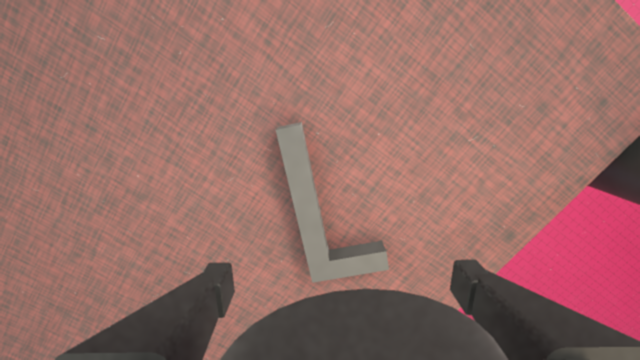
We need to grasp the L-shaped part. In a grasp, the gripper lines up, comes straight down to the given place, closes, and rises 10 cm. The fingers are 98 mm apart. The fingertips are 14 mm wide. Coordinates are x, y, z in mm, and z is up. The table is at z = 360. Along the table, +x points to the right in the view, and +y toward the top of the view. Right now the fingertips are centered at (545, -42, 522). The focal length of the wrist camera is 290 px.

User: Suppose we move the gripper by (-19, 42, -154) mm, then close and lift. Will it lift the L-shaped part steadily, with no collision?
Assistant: Yes

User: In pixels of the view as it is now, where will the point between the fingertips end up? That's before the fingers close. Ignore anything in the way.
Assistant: (309, 132)

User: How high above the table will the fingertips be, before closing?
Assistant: 8 mm

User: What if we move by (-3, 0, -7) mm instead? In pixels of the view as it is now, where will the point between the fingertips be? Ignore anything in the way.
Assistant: (335, 267)

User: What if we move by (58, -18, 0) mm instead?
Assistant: (465, 309)
